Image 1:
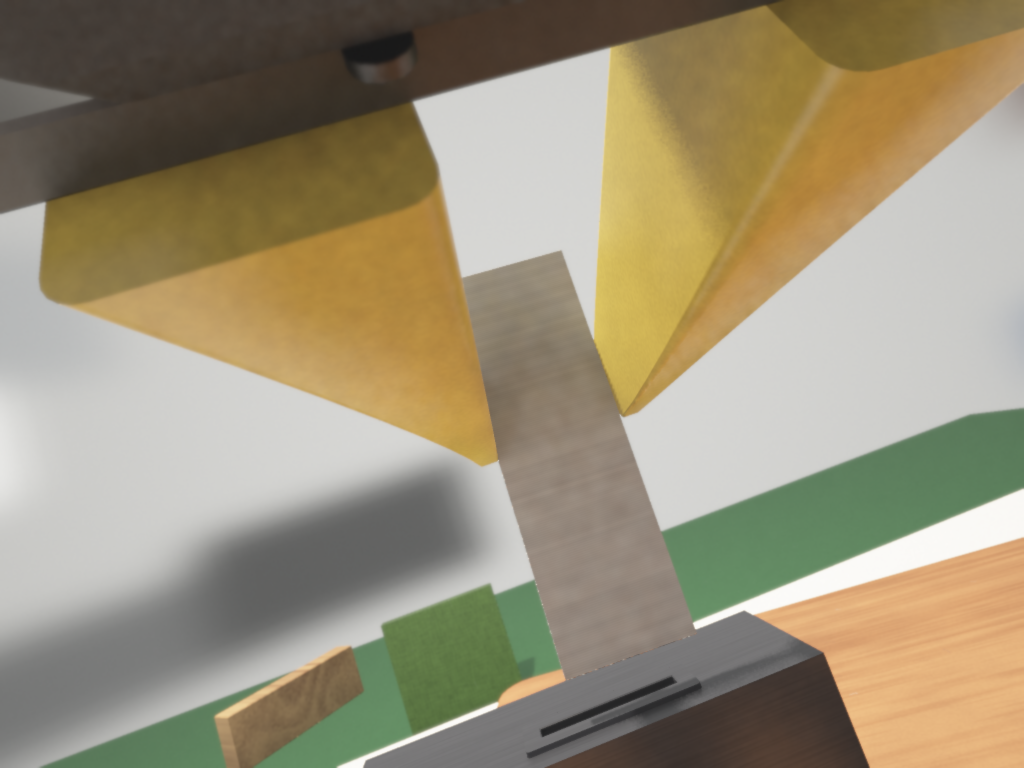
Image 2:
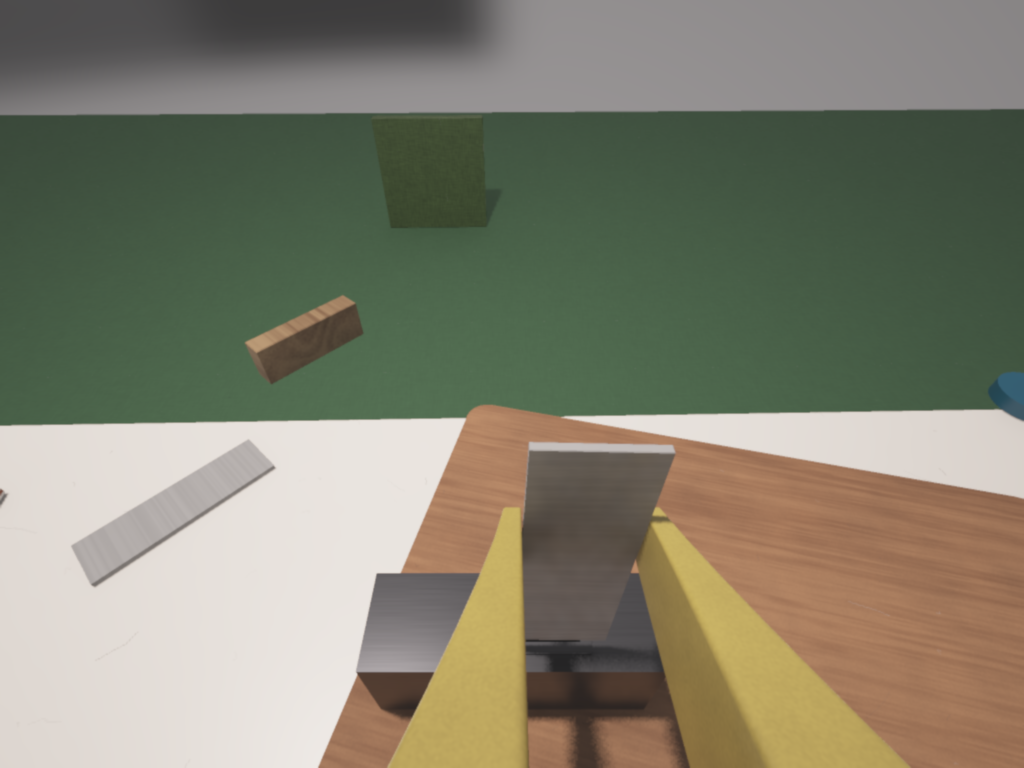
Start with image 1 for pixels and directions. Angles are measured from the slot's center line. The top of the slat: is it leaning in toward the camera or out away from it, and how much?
Out away from the camera, 3 degrees

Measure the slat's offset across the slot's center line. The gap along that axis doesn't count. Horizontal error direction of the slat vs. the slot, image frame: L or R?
R

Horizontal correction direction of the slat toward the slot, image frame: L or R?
L

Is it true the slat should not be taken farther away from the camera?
No

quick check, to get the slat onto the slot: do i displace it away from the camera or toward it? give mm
away from the camera, 3 mm

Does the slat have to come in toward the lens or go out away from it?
out
